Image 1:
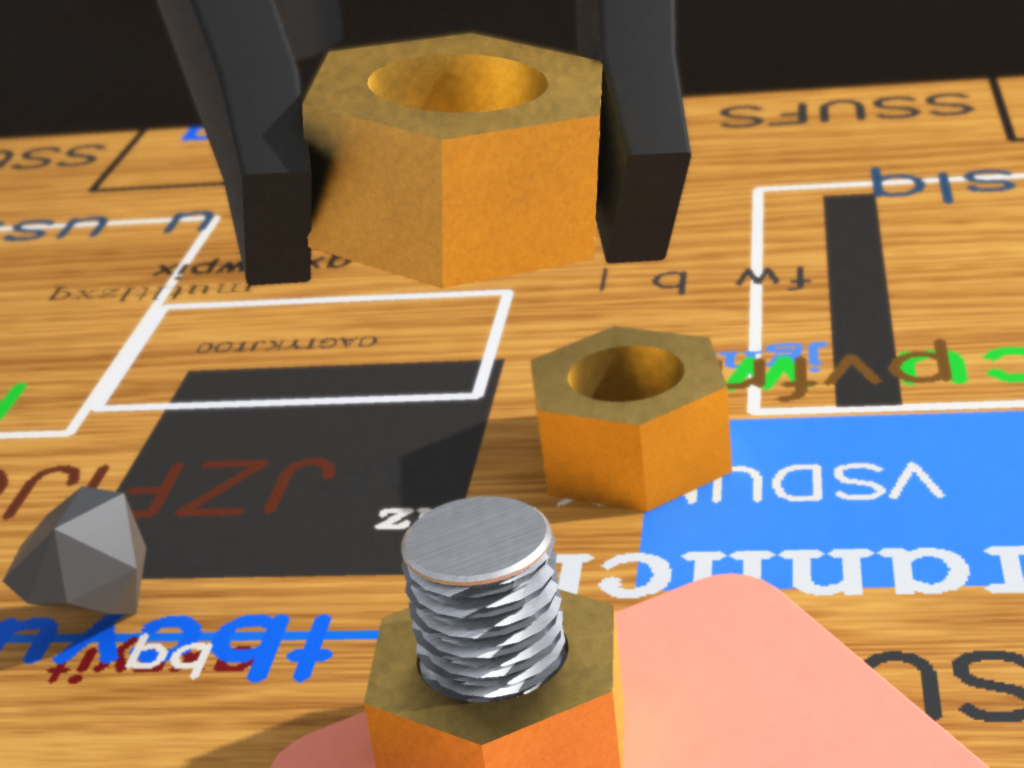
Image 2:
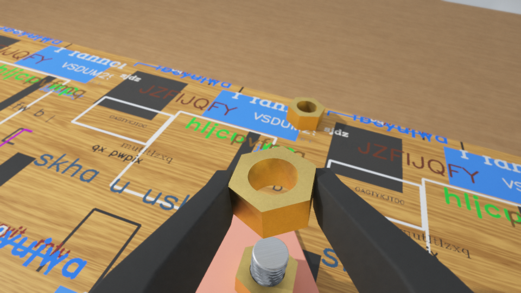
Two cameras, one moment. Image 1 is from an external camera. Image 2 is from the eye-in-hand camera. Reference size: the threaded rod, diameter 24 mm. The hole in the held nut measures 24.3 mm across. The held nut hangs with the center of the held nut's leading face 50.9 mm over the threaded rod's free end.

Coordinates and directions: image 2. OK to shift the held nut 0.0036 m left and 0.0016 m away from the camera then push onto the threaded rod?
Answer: Not yet. That move goes the wrong way. Swing the held nut's upper end 7° right, pivoting on its lower end. Move the held nut 0.0036 m right and 0.0016 m away from the camera. Then slide it straight on.
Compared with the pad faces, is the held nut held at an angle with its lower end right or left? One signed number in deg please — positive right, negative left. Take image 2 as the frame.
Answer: 0
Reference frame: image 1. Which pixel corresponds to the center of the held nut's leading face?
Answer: (457, 222)
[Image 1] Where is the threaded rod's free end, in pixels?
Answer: (475, 534)
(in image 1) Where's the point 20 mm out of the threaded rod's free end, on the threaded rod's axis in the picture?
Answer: (459, 421)
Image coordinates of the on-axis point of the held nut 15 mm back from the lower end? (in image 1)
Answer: (458, 120)
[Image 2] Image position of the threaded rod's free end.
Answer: (270, 252)
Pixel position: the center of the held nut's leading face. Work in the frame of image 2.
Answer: (273, 202)
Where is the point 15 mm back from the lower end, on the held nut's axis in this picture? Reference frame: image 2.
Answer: (273, 183)
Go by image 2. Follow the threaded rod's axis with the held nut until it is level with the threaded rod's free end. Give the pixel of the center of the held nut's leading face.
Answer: (264, 253)
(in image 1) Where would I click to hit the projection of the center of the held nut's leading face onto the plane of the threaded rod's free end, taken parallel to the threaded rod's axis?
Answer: (498, 526)
